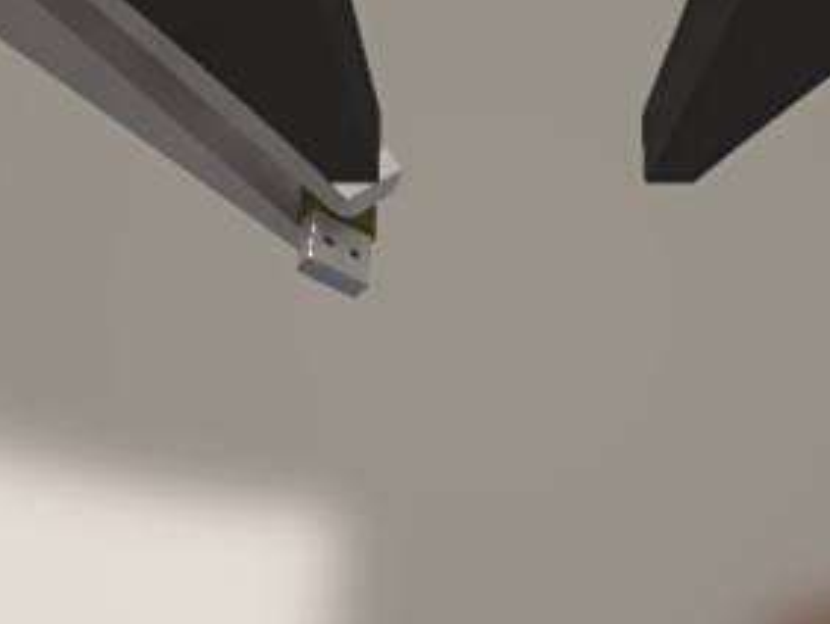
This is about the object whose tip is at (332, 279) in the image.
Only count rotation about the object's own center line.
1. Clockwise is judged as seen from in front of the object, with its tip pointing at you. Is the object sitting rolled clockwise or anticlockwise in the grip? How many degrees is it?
9 degrees clockwise
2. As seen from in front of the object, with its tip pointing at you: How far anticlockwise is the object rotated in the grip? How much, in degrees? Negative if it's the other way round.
-9
